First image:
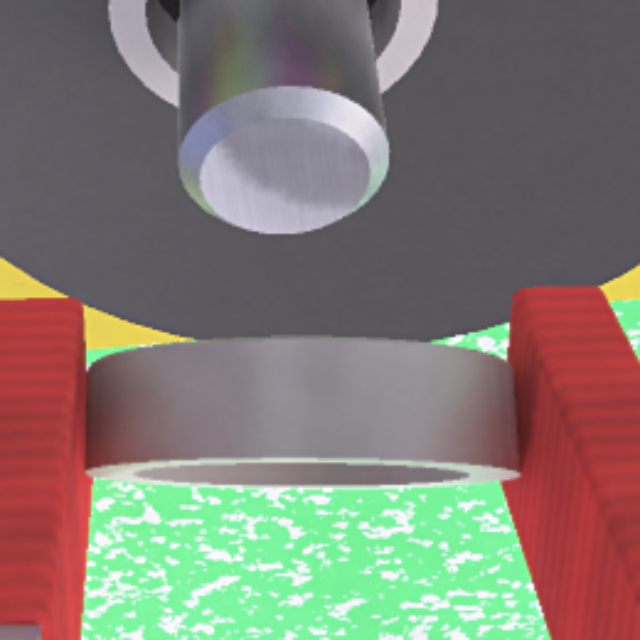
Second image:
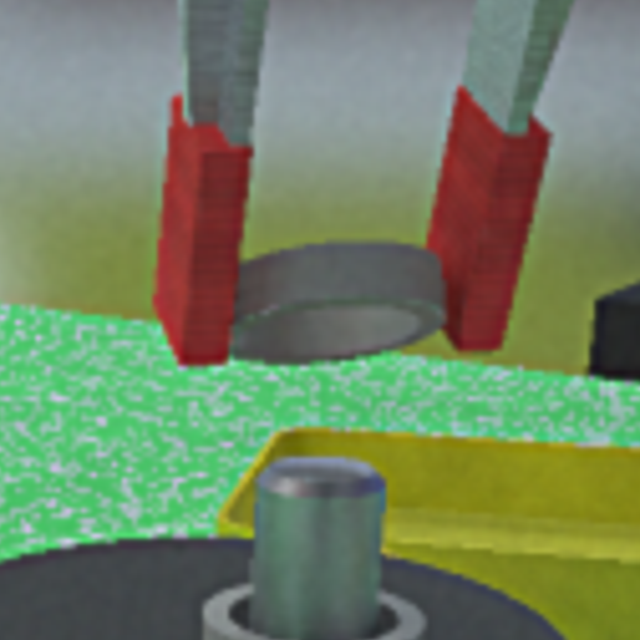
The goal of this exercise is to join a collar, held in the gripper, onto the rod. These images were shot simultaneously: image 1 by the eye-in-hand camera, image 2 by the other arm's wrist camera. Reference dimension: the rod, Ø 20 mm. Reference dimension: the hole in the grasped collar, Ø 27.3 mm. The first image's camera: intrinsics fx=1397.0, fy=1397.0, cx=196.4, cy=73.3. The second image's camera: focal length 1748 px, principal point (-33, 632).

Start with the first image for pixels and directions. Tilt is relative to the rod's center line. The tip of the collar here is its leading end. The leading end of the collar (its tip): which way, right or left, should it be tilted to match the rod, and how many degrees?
Left, 3°
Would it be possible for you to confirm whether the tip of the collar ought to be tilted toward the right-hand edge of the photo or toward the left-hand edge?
It ought to be tilted toward the left-hand edge.
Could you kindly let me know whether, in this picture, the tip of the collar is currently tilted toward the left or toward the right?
The tip is tilted toward the right.
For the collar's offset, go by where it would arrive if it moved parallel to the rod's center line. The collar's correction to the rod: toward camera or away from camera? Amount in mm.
Toward camera, 0.9 mm.
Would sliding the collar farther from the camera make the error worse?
Yes
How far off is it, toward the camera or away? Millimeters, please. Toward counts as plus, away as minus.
-0.9 mm
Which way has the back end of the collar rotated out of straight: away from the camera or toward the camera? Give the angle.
Away from the camera, 27°
